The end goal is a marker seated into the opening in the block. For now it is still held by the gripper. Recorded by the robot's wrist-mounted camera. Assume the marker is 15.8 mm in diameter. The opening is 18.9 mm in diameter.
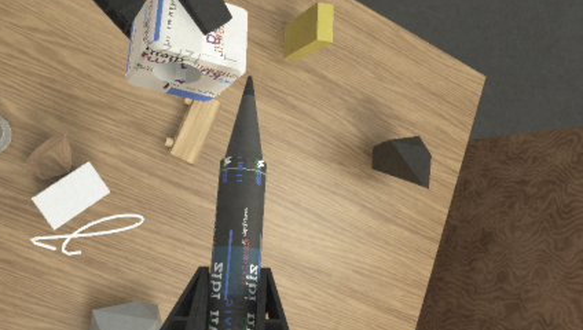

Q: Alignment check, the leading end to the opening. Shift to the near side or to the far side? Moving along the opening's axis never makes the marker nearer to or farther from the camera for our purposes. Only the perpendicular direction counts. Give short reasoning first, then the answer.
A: Leading end at [250, 76], opening at [177, 73]
Gap along the axis ≈ 7.0 mm
Pushed straight in, it lands at [250, 59]
Its miss has a component of 19.4 px to the near side
Scale that way ≈ 1.22 px/mm
Offset = 19.4 / 1.22 = 15.9 mm
Answer: far side
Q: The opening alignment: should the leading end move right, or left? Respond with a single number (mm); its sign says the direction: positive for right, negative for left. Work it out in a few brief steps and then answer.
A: Leading end at [250, 76], opening at [177, 73]
Gap along the axis ≈ 7.0 mm
Pushed straight in, it lands at [250, 59]
Its miss has a component of 72.4 px right
Scale that way ≈ 2.68 px/mm
Offset = 72.4 / 2.68 = 27.0 mm
Answer: -27.0
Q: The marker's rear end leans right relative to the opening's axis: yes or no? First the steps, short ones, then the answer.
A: Leading end at [250, 76]
50 mm back along its center line: [239, 216]
If it were straight, that would be at [244, 215]
The difference has a component of 5.0 px left
At about 3.06 px/mm, that's 5.0 / 3.06 = 1.6 mm
Its rear end leans asin(1.6 / 50) = 2° that way, so its leading end points right
Answer: no
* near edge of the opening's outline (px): [176, 62]
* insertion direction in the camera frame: [0.02, -0.93, 0.38]
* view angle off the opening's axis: 64°
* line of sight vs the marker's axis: 66°
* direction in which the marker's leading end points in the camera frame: [0.06, -0.94, 0.35]
